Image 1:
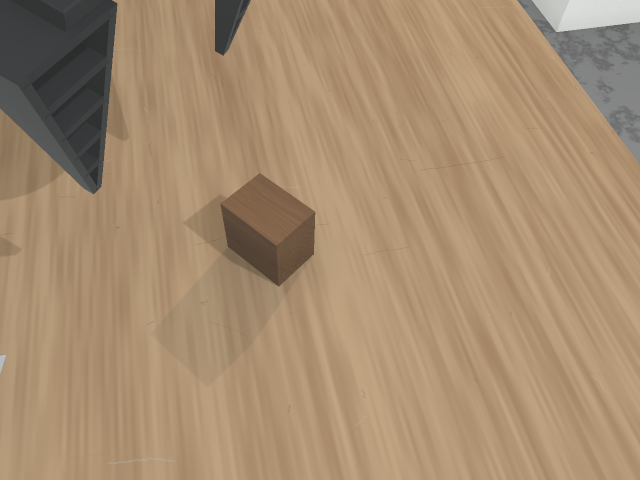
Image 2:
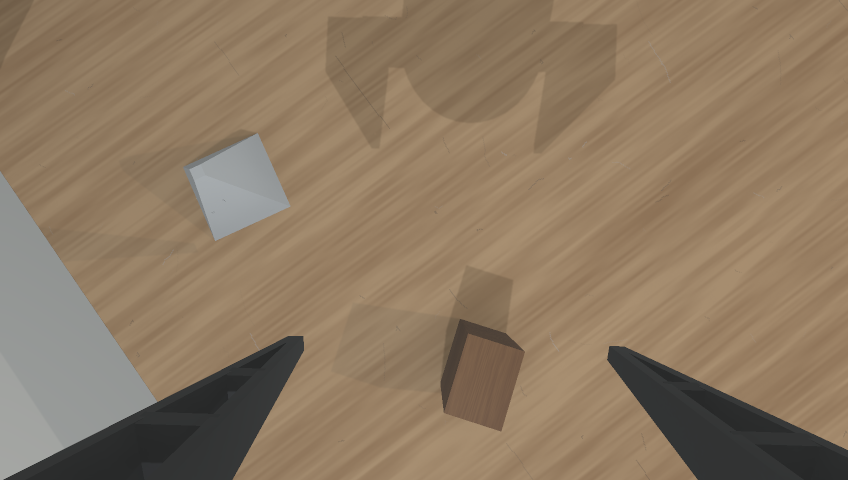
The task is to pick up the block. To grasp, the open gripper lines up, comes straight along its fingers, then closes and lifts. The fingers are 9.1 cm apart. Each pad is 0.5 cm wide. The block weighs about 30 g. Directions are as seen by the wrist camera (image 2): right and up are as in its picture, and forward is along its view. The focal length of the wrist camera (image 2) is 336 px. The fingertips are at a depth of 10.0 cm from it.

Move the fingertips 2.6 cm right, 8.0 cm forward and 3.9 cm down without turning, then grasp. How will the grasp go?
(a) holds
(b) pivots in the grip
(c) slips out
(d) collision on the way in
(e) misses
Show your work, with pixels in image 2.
Open fingertips: (404, 368) and (573, 374)
Their height above the table: 2.7 cm
Way in: clear.
The fingers overlap it by 1.3 cm from their tips.
Width at the pads: 3.2 cm
Once gripped, the pads press on it about 10° from head-on.
Weight: about 30 g
Center of mass: (478, 368)
The pads can hold that.
Answer: a
